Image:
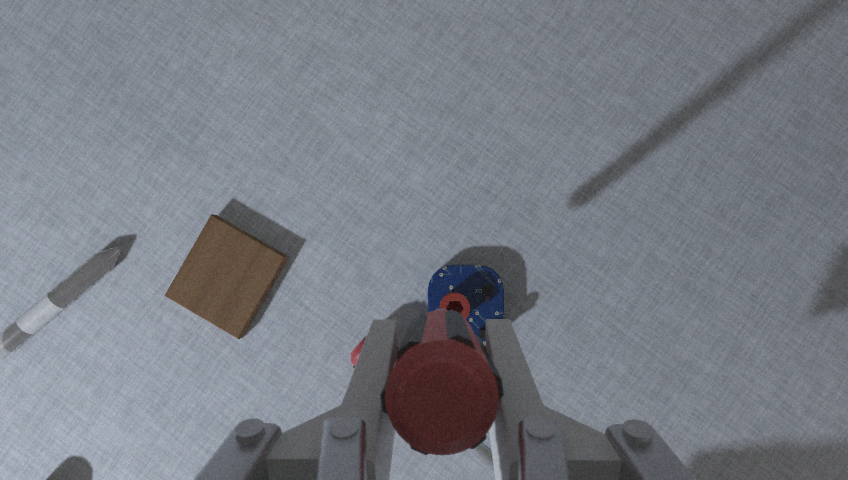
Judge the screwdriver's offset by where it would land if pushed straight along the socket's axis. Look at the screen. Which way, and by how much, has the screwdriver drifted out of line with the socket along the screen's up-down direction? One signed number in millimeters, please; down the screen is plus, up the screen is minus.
+0.8 mm

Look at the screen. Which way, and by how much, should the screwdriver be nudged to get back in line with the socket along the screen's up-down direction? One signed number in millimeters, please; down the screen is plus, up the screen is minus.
-0.8 mm

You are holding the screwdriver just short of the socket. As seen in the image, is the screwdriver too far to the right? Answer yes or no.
No
